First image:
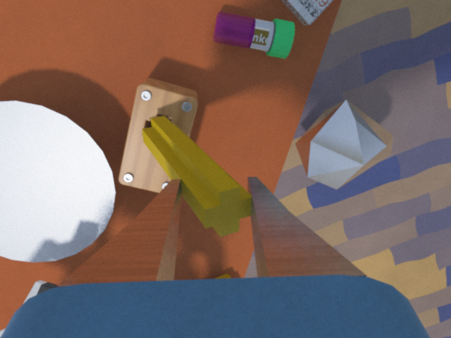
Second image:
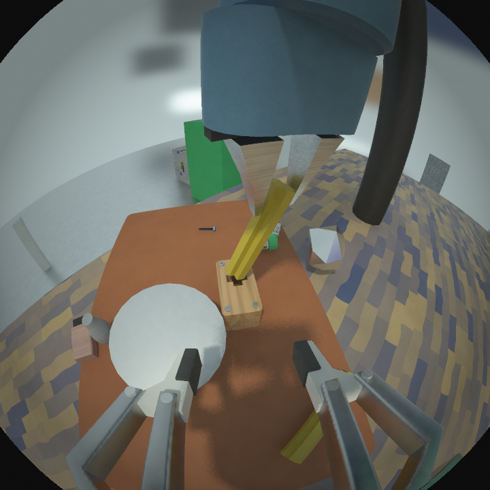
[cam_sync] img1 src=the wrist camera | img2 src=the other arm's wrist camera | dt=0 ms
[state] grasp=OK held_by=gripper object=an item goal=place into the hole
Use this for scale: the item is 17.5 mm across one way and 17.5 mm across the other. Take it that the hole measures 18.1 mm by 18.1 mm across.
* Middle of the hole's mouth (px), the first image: (160, 131)
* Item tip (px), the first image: (159, 132)
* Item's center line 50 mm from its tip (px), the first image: (193, 171)
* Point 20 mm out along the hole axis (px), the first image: (157, 141)
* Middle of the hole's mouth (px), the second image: (236, 277)
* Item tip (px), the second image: (235, 271)
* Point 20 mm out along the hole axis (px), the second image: (236, 262)
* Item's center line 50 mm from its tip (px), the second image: (261, 226)
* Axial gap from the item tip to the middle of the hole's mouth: 6.8 mm
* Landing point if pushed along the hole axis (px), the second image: (236, 276)
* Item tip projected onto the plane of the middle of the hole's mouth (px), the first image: (160, 129)

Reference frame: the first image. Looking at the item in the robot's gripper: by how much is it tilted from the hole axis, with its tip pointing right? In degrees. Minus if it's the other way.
-21

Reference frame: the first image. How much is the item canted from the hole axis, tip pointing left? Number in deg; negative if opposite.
21

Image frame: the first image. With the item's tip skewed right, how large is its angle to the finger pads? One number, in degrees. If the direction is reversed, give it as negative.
-24

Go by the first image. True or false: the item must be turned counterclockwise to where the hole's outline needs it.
False

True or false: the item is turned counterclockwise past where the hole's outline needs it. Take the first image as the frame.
True

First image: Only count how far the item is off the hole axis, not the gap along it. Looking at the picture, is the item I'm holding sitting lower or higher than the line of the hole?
higher

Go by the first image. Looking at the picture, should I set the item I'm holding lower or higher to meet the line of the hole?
lower

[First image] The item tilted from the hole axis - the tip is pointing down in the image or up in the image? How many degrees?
Up, 6°

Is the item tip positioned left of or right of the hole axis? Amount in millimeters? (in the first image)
Left, 0.3 mm
